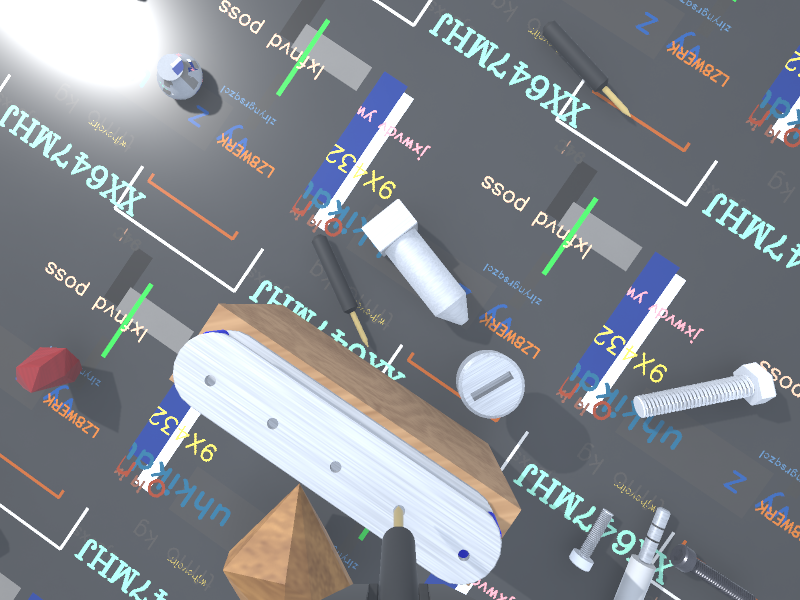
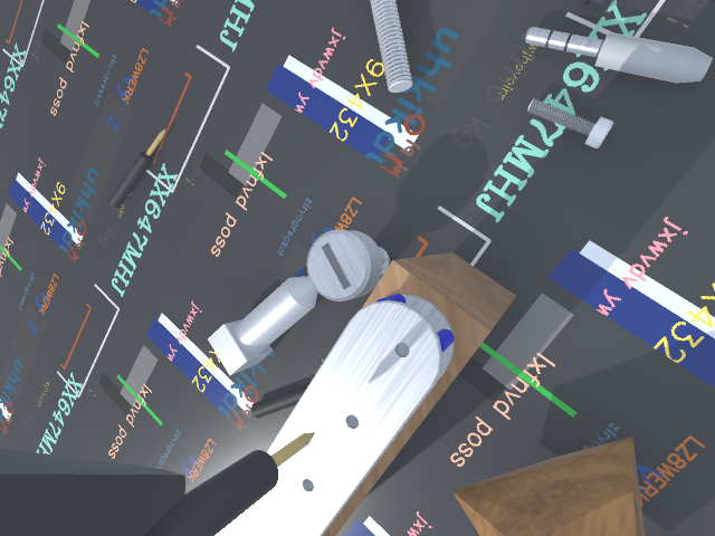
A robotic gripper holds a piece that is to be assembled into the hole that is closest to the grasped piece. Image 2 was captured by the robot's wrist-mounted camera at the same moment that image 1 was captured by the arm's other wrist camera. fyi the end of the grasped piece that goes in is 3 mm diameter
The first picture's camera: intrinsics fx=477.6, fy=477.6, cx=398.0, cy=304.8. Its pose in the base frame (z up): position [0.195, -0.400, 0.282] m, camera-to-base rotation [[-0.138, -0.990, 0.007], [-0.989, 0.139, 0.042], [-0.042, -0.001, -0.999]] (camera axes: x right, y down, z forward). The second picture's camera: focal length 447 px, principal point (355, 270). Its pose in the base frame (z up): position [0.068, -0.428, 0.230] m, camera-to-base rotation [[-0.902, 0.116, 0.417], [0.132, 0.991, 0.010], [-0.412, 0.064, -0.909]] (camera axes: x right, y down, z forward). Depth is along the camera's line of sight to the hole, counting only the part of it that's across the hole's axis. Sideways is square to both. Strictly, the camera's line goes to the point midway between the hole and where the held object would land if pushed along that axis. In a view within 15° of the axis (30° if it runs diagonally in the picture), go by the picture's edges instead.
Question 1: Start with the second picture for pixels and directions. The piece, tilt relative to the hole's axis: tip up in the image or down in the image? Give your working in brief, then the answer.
Tip at (313, 433)
30 mm back along its center line: (240, 485)
If it were straight, that would be at (240, 491)
The difference has a component of 4.6 px up in the image
At about 5.06 px/mm, that's 4.6 / 5.06 = 0.9 mm
Its tail end leans asin(0.9 / 30) = 2° that way, so its tip points down in the image
=> Down
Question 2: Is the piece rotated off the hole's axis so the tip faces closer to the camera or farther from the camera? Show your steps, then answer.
Tip at (313, 433)
30 mm back along its center line: (240, 485)
If it were straight, that would be at (240, 491)
The difference has a component of 3.3 px closer to the camera
At about 3.73 px/mm, that's 3.3 / 3.73 = 0.9 mm
Its tail end leans asin(0.9 / 30) = 2° that way, so its tip points farther from the camera
=> Farther
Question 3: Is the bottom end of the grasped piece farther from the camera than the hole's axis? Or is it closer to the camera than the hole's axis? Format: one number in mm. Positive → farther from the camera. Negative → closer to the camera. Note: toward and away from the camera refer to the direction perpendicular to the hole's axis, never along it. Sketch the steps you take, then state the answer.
The second picture: tip at (313, 433), hole at (352, 421)
The first picture: tip at (398, 506), hole at (399, 510)
Let g be the gap along the axis, d the offset away from the second picture's camera, and s the offset downward in the second picture
s ≈ -4.3 mm
In the second picture it looks 9.5 mm out along the axis: 0.55 g + 0.84 d + 0.02 s = 9.5
In the first picture it looks -1.2 mm out along the axis: 0.4 g - 0.61 d + 0.69 s = -1.2
Solving: g = 10.9 mm, d = 4.3 mm
=> 4.3
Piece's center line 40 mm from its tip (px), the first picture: (398, 578)
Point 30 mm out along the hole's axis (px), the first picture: (394, 557)
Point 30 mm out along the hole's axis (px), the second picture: (295, 472)
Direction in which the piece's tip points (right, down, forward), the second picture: [0.41, -0.02, 0.91]
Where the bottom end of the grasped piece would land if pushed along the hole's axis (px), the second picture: (333, 417)
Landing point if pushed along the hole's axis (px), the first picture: (399, 493)
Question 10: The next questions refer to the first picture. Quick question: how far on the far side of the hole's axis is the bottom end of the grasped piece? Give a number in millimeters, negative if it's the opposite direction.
-6.1
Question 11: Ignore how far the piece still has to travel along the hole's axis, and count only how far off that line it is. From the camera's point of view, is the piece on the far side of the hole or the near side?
The near side
